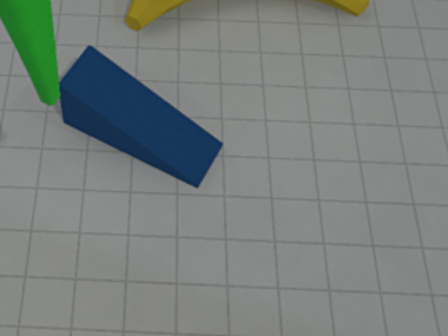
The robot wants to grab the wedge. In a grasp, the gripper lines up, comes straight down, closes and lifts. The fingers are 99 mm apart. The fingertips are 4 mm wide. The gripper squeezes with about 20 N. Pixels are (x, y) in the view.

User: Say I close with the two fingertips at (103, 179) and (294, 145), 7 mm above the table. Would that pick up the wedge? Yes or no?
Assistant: No
